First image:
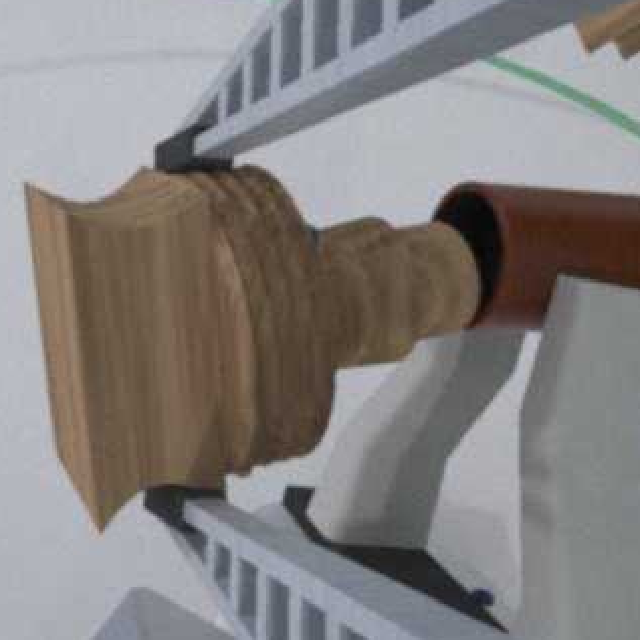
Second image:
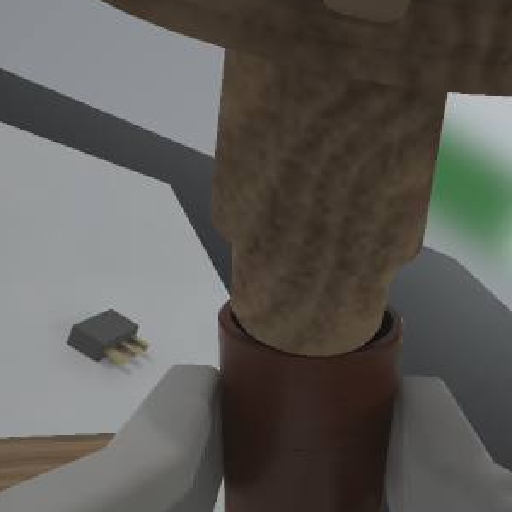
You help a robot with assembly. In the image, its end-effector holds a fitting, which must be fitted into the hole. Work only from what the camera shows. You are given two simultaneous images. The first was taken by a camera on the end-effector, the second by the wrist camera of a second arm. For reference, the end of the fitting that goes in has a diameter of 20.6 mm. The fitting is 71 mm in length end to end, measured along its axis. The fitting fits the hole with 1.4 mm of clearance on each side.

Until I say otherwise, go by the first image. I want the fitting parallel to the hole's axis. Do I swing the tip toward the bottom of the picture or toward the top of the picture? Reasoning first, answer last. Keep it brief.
Tip at (444, 276)
50 mm back along its center line: (186, 326)
If it were straight, that would be at (180, 263)
The difference has a component of 61.5 px toward the bottom of the picture
At about 6.07 px/mm, that's 61.5 / 6.07 = 10.1 mm
Its rear end leans asin(10.1 / 50) = 12° that way, so its tip points toward the top of the picture
So: Down
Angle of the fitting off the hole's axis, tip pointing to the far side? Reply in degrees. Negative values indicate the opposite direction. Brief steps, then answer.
If it were straight, the fitting would be seen about 57° from end-on
It's seen about 56° from end-on
Its rear end leans 57 - 56 = 1° to the near side, so its tip points to the far side
So: 1
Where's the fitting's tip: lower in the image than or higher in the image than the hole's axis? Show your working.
Tip at (444, 276), hole at (461, 255)
Gap along the axis ≈ 2.2 mm
Pushed straight in, it lands at (455, 277)
Its miss has a component of 21.9 px toward the bottom of the picture
Scale that way ≈ 5.56 px/mm
Offset = 21.9 / 5.56 = 3.9 mm
So: Lower
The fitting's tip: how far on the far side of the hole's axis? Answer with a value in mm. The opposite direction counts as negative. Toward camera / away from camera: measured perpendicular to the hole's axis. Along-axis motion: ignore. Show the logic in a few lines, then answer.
The first image: tip at (444, 276), hole at (461, 255)
The second image: tip at (307, 311), hole at (313, 314)
Let g be the gap along the axis, d the offset away from the first image's camera, and s the offset downward in the first image
s ≈ 3.9 mm
In the first image it looks 2.7 mm out along the axis: 0.83 g + 0.56 d - 0.01 s = 2.7
In the second image it looks -0.8 mm across the axis (right is positive): -0.98 d + 0.2 s = -0.8
Solving: g = 2.2 mm, d = 1.6 mm
So: 1.6
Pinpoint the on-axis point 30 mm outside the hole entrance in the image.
(308, 247)
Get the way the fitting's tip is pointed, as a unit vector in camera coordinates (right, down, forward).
[0.94, -0.16, 0.31]
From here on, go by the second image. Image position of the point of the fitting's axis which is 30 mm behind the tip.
(338, 75)
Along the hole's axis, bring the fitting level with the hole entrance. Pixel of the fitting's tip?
(306, 325)
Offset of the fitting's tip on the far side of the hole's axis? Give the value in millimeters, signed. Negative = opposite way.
-4.2
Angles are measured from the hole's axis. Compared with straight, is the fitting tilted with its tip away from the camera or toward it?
It's tilted with its tip away from the camera.
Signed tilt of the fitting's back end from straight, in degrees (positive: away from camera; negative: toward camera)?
-11°
